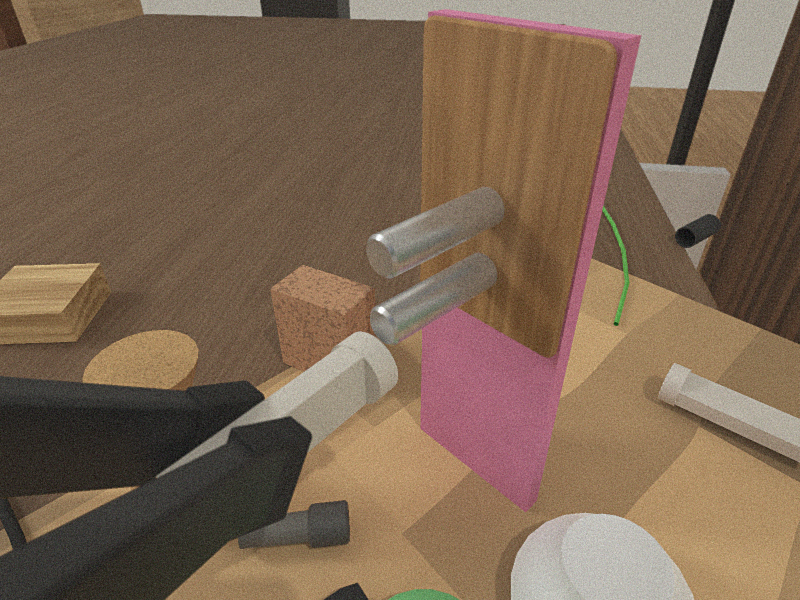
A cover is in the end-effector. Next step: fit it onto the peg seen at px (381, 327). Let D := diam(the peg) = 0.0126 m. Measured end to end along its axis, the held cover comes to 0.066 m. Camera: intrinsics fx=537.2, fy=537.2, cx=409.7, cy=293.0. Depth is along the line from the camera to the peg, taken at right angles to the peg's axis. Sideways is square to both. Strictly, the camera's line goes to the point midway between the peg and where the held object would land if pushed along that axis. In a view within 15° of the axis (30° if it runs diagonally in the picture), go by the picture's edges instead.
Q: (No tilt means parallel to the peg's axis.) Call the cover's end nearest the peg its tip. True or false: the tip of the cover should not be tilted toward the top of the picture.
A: True
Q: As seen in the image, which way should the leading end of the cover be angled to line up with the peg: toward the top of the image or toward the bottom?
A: bottom
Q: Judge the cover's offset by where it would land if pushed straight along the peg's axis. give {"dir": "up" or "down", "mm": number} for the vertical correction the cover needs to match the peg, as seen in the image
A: {"dir": "up", "mm": 7.0}
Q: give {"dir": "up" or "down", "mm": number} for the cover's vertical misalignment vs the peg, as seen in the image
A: {"dir": "down", "mm": 7.0}
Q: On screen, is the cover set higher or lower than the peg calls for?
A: lower
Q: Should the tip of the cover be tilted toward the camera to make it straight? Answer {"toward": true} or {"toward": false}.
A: {"toward": true}
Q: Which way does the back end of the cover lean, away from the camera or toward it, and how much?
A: Toward the camera, 5.0 degrees.
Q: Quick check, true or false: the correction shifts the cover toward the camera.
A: True
